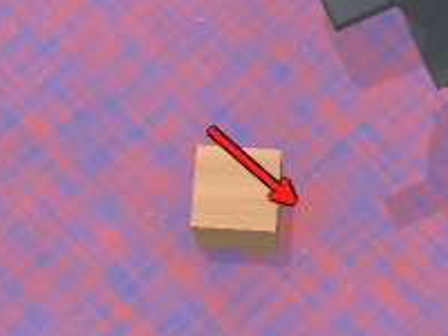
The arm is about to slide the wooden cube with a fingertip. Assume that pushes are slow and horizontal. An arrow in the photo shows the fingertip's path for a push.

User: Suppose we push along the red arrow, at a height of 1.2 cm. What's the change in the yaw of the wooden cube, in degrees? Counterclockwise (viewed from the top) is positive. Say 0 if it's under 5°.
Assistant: -22
